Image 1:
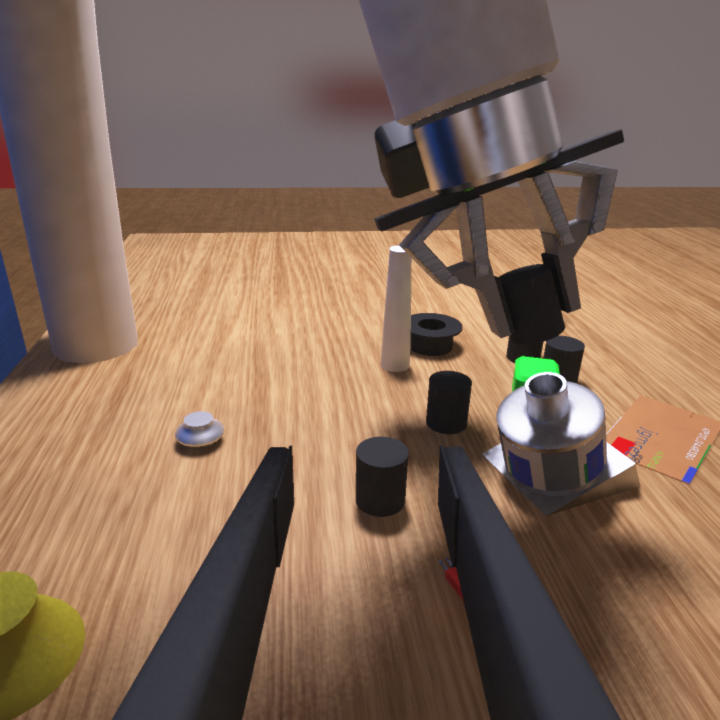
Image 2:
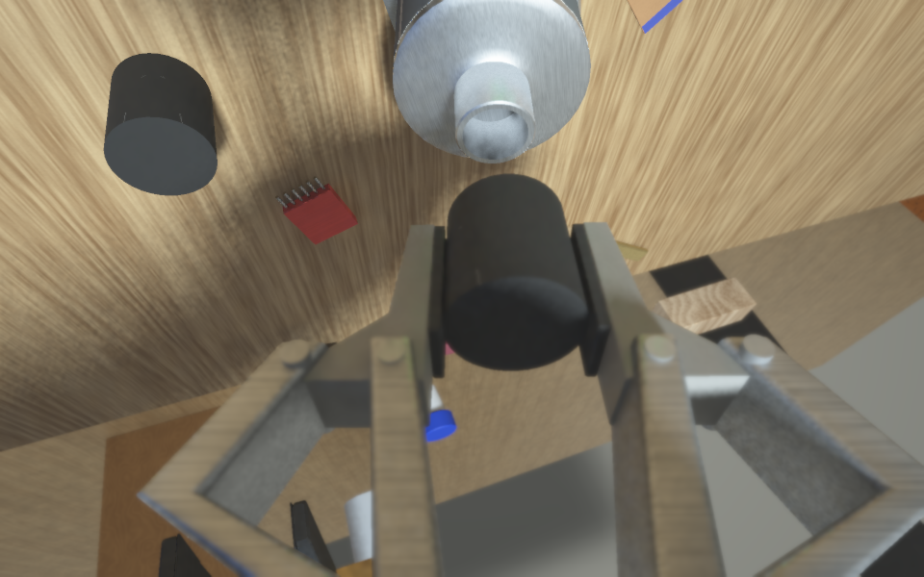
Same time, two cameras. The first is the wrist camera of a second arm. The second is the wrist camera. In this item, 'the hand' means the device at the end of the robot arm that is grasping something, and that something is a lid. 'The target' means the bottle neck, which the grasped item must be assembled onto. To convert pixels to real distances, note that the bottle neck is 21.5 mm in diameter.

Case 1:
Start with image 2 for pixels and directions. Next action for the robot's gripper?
Tilt the lid's back end 15° to the far side, pivoting on its leading end. Move the lid 2.1 mm to the far side. Then guide it straight on.
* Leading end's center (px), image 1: (537,333)
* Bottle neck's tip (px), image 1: (545,384)
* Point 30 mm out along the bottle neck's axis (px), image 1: (539,337)
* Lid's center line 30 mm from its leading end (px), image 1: (522,277)
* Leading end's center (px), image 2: (505,223)
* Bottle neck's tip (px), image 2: (495,135)
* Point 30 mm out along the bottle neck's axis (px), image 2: (503,225)
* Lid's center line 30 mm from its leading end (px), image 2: (514,321)
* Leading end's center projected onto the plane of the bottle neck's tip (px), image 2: (496,129)
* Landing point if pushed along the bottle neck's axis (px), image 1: (543,382)
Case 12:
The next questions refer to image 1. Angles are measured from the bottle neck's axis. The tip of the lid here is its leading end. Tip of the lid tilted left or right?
Right
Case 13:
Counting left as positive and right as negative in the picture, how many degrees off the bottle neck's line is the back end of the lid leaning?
7°
